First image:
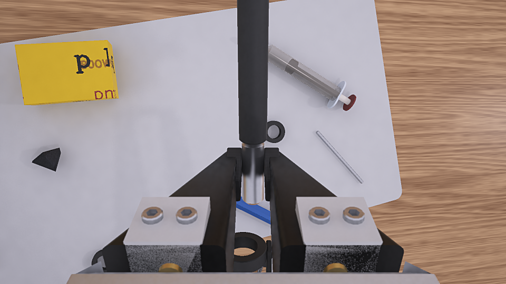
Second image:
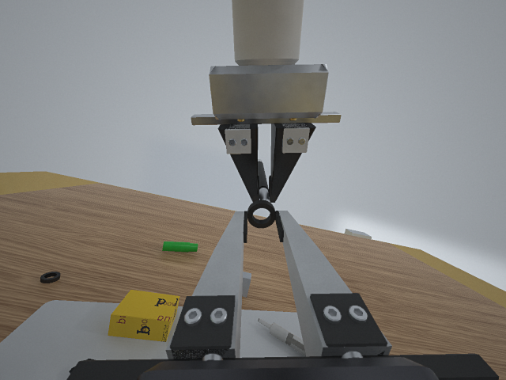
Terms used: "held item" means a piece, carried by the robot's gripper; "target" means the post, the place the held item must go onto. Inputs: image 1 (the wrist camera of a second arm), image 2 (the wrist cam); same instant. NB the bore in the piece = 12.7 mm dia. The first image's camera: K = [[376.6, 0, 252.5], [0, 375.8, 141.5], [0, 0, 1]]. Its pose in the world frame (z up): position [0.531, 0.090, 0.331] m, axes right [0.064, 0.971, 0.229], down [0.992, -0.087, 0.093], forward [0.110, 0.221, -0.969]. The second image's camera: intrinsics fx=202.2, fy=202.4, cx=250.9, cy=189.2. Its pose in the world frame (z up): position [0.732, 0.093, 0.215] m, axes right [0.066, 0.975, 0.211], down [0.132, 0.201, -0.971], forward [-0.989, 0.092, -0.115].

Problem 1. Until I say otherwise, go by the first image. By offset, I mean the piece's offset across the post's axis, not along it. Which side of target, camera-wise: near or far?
Near.
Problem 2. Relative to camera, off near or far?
Near
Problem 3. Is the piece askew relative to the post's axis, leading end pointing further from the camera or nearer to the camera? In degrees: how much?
0°
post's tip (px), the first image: [253, 201]
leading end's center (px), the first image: [242, 245]
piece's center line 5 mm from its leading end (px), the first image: [242, 255]
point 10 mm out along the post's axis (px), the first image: [253, 222]
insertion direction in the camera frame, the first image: [0.00, -0.93, -0.37]
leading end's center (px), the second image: [261, 212]
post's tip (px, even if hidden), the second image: [265, 204]
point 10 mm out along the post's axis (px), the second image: [266, 210]
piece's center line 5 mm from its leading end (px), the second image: [261, 215]
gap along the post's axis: 19.0 mm
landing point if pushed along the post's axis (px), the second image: [260, 200]
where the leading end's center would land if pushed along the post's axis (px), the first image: [241, 205]
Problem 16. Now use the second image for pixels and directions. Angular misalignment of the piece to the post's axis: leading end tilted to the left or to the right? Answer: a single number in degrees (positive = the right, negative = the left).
0
